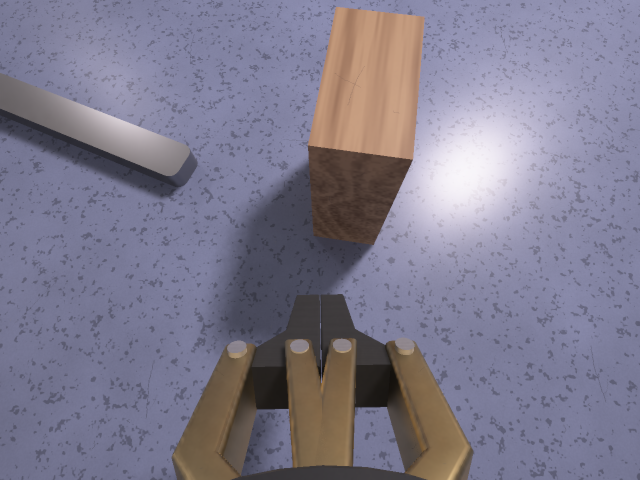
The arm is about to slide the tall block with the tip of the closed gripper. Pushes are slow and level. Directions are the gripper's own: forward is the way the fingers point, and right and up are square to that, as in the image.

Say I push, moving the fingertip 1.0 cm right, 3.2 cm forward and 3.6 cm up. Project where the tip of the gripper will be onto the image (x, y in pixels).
[343, 183]

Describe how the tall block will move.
It slides along with almost no turn.

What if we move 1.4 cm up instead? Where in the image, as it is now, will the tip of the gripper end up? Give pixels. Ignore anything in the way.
[319, 274]

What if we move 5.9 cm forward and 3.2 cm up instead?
[317, 178]

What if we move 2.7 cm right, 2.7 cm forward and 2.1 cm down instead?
[384, 316]

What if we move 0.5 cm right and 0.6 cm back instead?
[336, 323]
